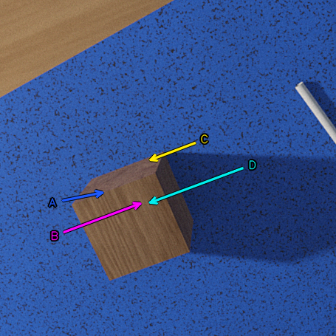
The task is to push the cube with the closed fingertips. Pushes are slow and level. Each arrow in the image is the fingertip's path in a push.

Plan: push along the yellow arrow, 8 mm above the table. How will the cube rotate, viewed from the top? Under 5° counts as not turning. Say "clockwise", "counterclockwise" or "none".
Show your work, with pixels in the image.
The push goes from (194, 143) to (150, 159).
In the image, it goes mostly left.
The center of mass is at (137, 213). Projected to the push's height, it's at (141, 204).
The push's line passes above the center of mass.
Pushing left, above the center of mass, turns it counterclockwise.
Answer: counterclockwise
